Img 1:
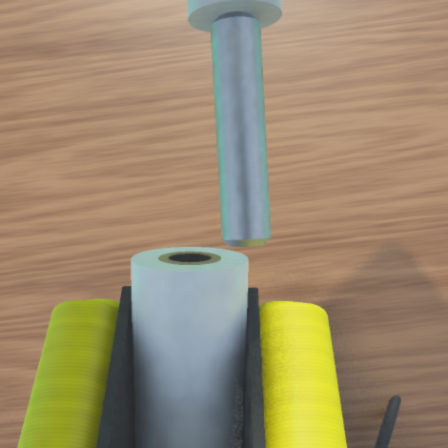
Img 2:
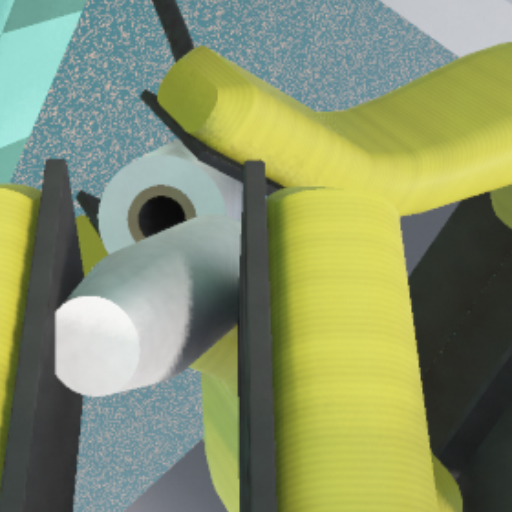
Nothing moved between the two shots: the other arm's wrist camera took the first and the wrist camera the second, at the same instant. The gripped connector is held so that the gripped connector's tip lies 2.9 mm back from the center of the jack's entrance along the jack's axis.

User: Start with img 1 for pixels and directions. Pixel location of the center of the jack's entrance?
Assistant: [189, 258]

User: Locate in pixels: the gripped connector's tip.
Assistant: [247, 245]

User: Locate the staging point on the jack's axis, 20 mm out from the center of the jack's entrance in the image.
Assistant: [189, 39]

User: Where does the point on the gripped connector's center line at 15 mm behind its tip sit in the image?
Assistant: [237, 56]

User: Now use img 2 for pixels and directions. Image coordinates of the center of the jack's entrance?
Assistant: [162, 219]

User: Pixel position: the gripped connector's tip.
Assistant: [274, 232]

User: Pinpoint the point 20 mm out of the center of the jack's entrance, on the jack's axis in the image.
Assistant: [113, 264]

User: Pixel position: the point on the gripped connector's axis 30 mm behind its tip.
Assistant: [156, 305]

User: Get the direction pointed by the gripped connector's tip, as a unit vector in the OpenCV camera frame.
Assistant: [0.29, -0.03, 0.96]

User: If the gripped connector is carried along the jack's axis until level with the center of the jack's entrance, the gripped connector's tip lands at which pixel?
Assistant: [276, 226]

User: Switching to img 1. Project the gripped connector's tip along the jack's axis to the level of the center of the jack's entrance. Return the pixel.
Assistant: [246, 280]

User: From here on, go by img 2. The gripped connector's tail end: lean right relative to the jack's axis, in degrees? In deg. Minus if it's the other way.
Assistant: -9

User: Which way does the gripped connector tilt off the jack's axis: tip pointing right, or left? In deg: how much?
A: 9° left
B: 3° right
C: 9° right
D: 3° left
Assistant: C

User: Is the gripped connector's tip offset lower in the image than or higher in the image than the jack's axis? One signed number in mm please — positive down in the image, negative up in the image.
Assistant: 0.4

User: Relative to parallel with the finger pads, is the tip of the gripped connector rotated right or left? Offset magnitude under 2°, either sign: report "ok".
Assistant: Right

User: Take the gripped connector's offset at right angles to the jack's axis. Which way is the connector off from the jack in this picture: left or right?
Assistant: right

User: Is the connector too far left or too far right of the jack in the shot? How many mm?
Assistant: Right, 9.9 mm

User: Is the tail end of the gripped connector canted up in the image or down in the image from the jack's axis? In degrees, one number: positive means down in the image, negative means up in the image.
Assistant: -1
